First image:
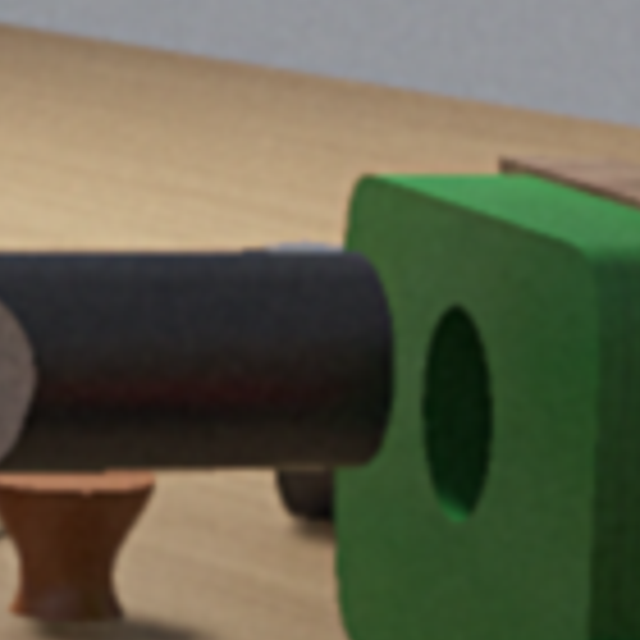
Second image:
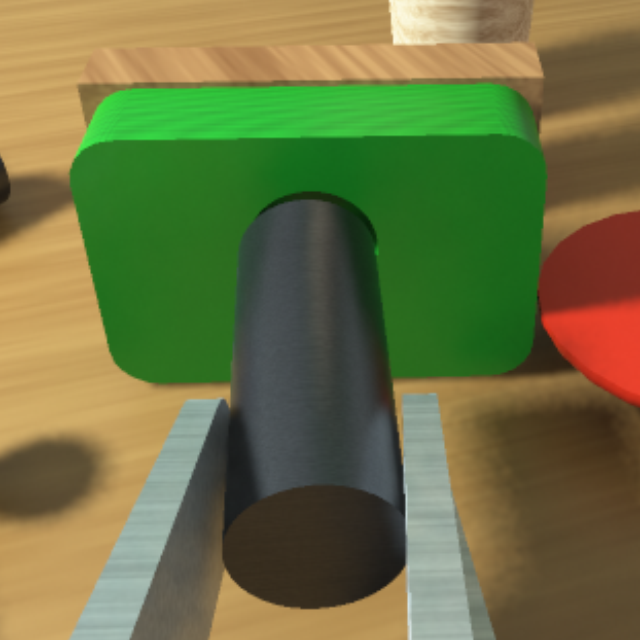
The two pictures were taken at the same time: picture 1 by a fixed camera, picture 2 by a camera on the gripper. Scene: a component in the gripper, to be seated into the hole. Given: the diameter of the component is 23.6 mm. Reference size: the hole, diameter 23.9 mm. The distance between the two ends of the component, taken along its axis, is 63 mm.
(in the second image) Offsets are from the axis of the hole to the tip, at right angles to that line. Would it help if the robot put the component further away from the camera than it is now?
Yes
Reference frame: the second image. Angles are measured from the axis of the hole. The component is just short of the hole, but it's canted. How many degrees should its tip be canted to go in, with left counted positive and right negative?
-4°
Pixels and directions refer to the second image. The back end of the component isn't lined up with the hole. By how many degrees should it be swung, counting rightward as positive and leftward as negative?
-4°
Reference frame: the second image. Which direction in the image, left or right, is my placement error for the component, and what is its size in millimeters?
Left, 1 mm
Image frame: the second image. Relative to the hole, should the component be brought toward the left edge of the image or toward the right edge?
It should be brought toward the right edge.
